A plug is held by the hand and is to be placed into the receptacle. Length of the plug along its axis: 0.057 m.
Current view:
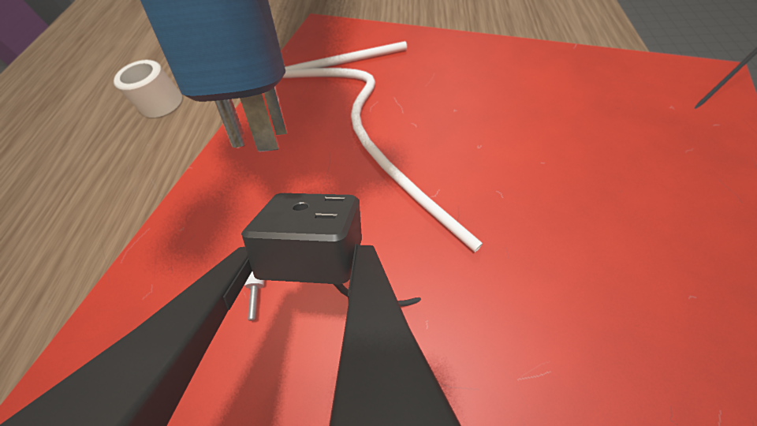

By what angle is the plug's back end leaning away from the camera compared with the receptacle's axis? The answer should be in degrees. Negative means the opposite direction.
-4
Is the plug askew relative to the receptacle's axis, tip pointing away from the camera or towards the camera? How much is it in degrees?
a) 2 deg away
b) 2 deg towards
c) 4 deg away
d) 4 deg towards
c
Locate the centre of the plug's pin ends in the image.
(258, 144)
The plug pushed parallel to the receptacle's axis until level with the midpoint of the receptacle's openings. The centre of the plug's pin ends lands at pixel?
(273, 209)
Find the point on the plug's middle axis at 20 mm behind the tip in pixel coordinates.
(236, 77)
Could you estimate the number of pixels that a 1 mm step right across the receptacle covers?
2.8
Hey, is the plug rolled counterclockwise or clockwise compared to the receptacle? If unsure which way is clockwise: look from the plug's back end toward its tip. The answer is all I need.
Counterclockwise
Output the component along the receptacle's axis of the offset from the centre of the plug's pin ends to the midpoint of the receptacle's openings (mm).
24
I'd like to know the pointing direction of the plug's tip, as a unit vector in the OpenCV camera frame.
[0.09, 0.82, 0.57]
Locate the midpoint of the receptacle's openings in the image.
(316, 206)
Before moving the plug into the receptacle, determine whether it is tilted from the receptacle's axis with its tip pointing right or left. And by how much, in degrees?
5 deg right
